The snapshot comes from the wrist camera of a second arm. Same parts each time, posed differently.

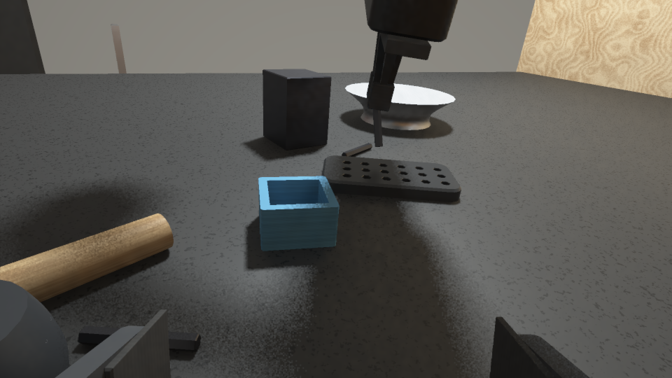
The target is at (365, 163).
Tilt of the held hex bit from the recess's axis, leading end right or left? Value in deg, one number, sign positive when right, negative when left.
10.4
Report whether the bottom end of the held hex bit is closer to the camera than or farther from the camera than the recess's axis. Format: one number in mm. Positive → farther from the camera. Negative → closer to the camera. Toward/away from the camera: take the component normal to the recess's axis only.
8
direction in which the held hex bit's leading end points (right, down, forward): [0.07, 0.99, 0.11]

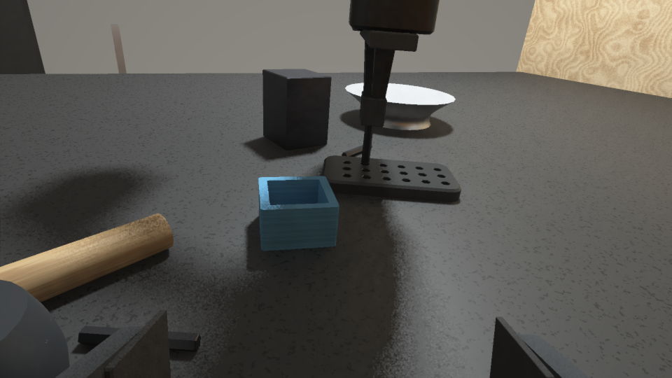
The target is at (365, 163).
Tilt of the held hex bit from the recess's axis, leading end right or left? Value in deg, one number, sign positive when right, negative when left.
0.0
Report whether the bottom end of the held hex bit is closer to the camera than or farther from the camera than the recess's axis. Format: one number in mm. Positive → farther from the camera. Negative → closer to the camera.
0
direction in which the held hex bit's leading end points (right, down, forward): [-0.07, 0.90, 0.42]

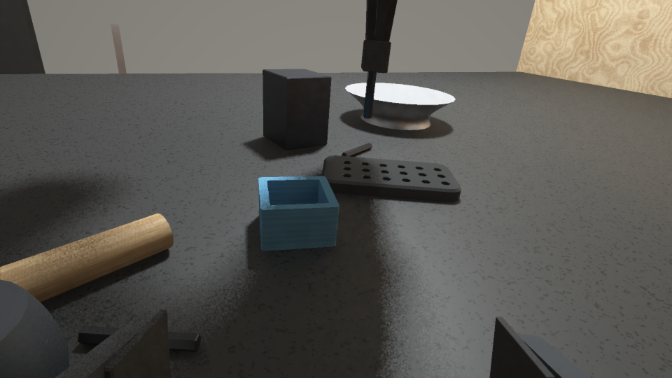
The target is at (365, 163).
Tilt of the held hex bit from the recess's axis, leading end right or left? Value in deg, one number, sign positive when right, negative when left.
0.1
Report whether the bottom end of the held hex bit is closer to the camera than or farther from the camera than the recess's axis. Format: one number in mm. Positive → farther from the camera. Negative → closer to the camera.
0
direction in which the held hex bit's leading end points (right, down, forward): [-0.06, 0.88, 0.47]

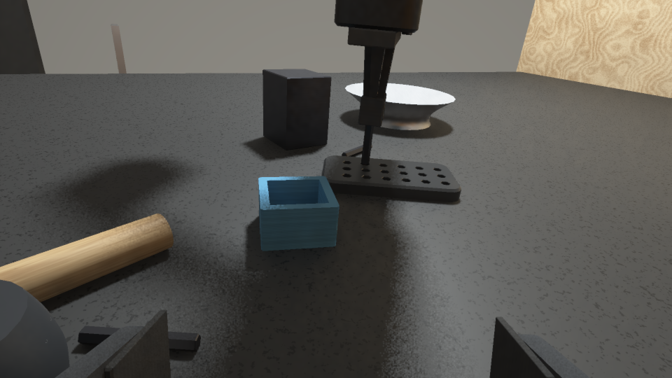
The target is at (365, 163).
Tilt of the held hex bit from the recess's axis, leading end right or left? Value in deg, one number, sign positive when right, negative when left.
-0.4
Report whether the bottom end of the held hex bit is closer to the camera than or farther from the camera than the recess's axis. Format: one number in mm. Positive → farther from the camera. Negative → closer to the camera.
0
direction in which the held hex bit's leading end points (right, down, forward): [-0.08, 0.90, 0.42]

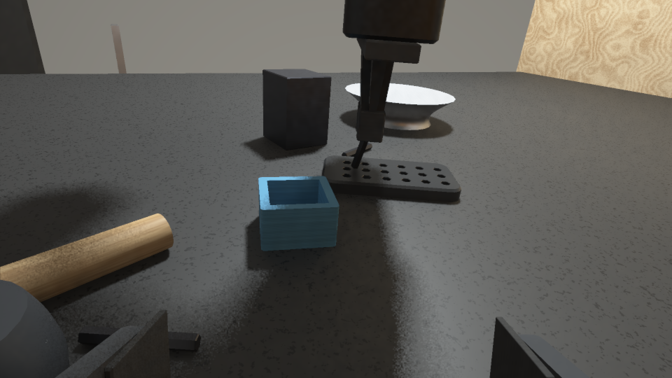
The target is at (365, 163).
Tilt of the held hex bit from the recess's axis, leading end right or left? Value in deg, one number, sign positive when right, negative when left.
-10.8
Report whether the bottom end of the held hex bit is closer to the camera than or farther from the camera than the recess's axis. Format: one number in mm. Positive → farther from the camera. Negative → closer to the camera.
-8
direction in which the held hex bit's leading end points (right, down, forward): [-0.21, 0.59, 0.78]

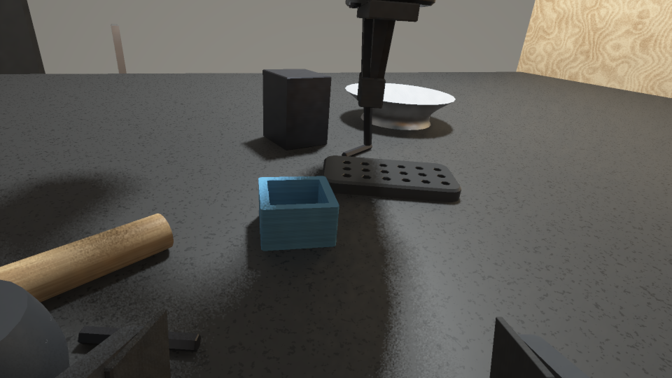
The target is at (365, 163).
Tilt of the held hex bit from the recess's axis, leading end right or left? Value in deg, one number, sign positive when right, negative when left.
5.4
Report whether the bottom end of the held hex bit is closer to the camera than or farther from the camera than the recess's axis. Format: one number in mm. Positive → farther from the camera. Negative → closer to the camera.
4
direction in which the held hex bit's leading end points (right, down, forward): [0.04, 0.82, 0.57]

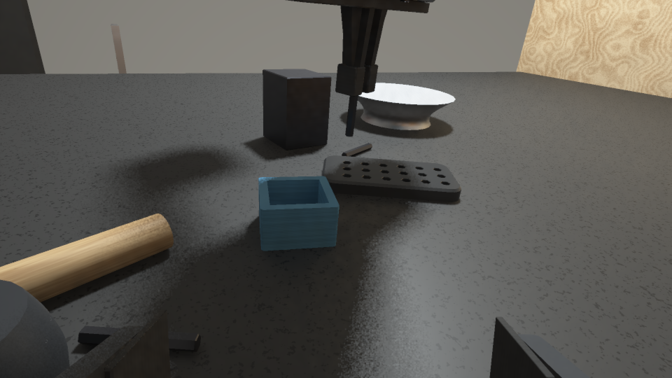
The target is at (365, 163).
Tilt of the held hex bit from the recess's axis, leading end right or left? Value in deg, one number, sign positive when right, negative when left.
-1.6
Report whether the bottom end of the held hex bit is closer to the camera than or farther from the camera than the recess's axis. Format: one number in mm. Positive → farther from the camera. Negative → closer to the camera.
3
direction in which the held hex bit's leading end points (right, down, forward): [-0.10, 0.88, 0.46]

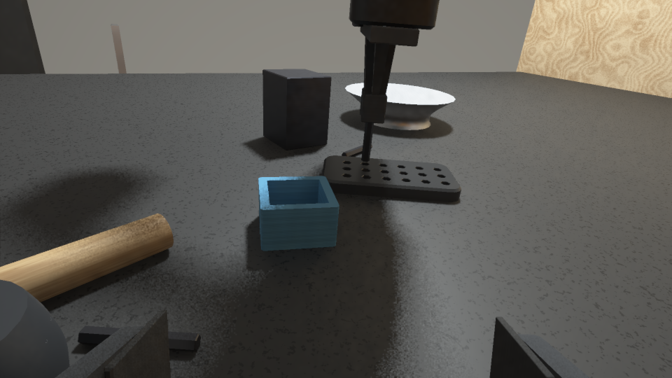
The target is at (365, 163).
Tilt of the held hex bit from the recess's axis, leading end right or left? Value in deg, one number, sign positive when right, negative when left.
-0.1
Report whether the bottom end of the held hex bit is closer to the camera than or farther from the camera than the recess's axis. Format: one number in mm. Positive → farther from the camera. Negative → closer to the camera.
0
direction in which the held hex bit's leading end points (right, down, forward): [-0.07, 0.90, 0.42]
